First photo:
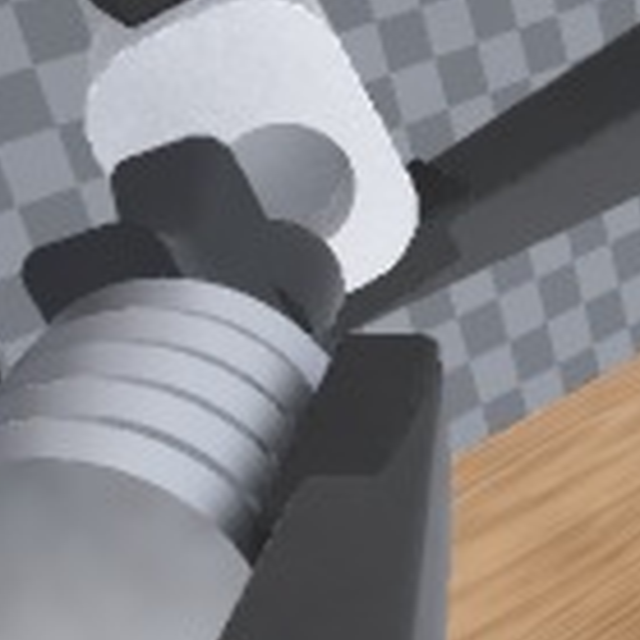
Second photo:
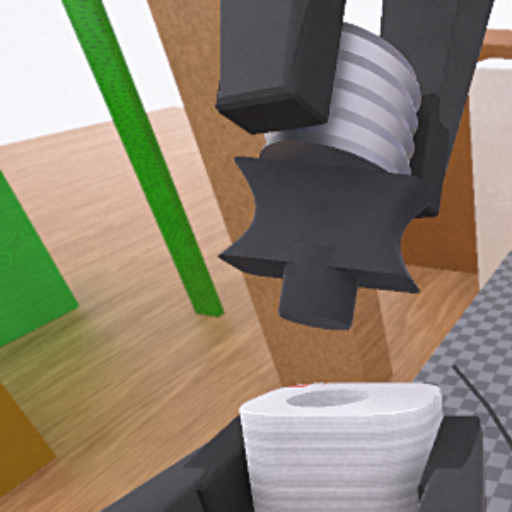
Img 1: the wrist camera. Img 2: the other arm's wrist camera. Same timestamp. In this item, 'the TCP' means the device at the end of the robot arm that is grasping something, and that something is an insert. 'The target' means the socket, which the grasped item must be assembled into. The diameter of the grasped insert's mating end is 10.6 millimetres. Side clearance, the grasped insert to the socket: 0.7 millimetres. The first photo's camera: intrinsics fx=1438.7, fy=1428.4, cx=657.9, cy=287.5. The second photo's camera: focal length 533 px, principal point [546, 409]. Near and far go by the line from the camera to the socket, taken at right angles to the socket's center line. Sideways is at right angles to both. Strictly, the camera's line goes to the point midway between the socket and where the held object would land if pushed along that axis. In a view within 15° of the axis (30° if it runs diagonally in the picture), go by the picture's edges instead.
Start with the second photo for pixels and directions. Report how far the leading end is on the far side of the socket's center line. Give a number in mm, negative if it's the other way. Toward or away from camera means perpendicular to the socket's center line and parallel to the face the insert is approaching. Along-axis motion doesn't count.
+3.4

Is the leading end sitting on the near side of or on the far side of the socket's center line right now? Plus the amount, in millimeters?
far side, 3.4 mm

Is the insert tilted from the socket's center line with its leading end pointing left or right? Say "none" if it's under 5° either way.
left

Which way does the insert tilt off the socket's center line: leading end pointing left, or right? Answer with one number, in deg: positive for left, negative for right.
+13.3

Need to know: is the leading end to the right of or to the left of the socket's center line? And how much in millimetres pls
left, 0.8 mm

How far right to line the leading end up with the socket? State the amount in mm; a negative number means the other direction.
+0.8

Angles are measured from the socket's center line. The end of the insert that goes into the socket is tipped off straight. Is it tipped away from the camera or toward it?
toward
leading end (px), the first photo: [279, 277]
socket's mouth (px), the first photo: [284, 190]
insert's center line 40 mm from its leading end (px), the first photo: [91, 596]
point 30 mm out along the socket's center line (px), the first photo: [330, 345]
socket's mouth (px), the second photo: [328, 397]
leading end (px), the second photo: [315, 322]
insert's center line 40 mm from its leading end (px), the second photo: [352, 78]
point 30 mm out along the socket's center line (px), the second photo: [307, 190]
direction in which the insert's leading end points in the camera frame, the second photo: [-0.11, 0.99, -0.08]
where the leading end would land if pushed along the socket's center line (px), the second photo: [323, 393]
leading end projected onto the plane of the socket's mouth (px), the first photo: [265, 224]

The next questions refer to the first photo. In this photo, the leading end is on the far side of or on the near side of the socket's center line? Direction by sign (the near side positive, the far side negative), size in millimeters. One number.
-2.6

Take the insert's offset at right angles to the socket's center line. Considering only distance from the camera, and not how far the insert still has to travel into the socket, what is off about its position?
It is too far from the camera

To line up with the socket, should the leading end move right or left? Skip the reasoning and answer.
right

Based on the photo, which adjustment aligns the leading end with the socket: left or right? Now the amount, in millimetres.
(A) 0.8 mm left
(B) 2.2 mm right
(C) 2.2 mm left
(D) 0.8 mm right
B
